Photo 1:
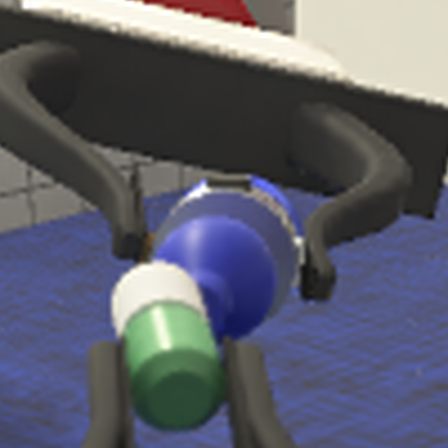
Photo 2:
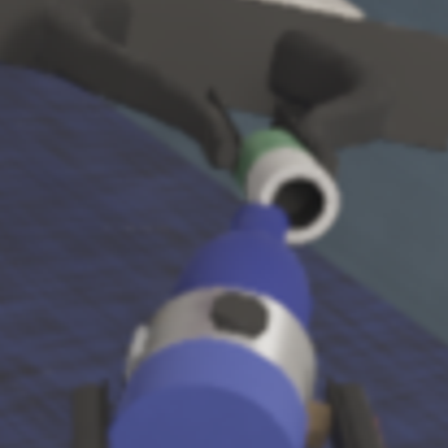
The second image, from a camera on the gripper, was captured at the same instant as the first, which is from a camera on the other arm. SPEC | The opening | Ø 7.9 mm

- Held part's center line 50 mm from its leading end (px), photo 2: (210, 428)
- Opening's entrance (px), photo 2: (298, 203)
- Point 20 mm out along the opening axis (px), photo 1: (138, 237)
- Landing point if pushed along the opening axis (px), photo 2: (255, 219)
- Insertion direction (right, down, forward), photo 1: [0.08, 0.47, -0.88]
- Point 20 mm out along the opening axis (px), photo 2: (332, 244)
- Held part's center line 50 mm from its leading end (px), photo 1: (230, 249)
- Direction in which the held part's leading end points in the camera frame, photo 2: [0.17, -0.52, 0.83]
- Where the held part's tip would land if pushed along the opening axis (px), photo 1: (198, 327)
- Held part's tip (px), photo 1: (194, 314)

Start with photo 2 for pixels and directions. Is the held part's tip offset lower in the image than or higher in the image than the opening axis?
Lower

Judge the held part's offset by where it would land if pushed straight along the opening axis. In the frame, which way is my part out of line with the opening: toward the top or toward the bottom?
bottom

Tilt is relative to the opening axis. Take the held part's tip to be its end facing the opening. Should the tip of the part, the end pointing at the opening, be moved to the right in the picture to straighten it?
No

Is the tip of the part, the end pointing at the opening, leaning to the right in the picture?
Yes
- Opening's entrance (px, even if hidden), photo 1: (155, 303)
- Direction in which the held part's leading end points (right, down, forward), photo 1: [-0.16, 0.23, -0.96]
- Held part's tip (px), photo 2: (260, 227)

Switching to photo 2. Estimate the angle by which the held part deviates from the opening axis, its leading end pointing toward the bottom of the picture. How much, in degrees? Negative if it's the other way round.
-11

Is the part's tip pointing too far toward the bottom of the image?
No
